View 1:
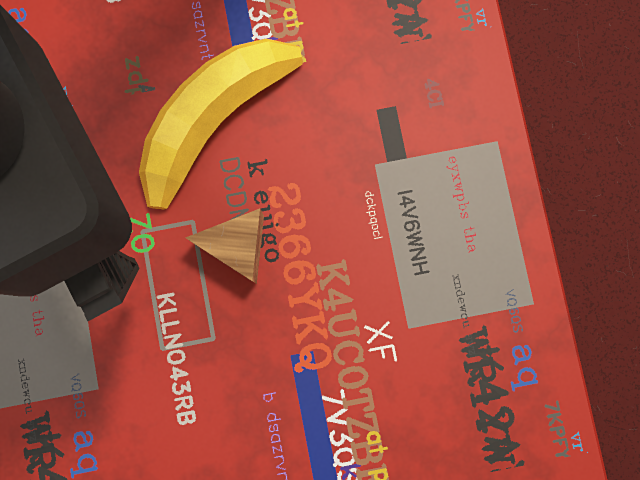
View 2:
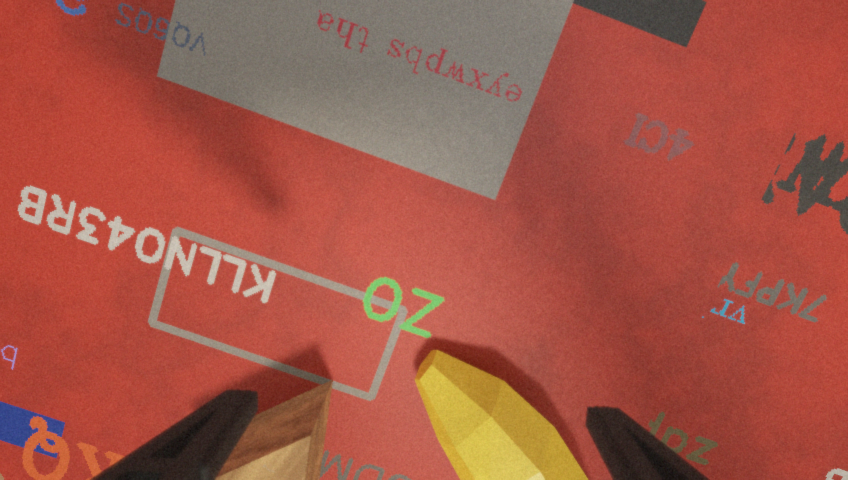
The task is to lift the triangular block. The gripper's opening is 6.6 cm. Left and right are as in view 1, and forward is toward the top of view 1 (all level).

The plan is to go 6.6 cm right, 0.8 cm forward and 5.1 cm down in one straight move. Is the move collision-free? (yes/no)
no
